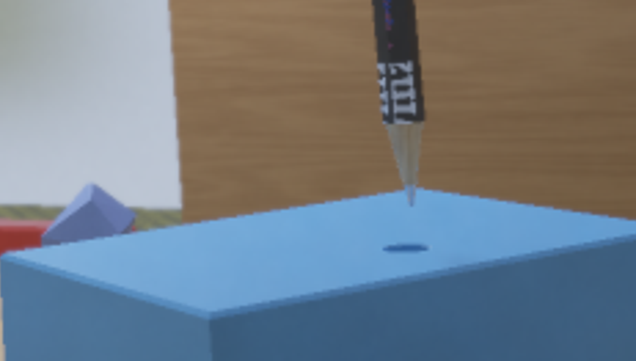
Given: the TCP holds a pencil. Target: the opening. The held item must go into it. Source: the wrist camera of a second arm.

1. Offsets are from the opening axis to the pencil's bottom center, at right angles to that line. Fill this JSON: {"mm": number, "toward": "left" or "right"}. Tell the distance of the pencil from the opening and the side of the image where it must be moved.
{"mm": 1.4, "toward": "left"}
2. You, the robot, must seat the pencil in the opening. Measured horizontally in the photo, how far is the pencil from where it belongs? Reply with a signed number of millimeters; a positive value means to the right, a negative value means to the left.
+1.4 mm
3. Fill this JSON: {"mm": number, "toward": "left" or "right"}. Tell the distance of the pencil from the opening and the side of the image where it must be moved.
{"mm": 1.4, "toward": "left"}
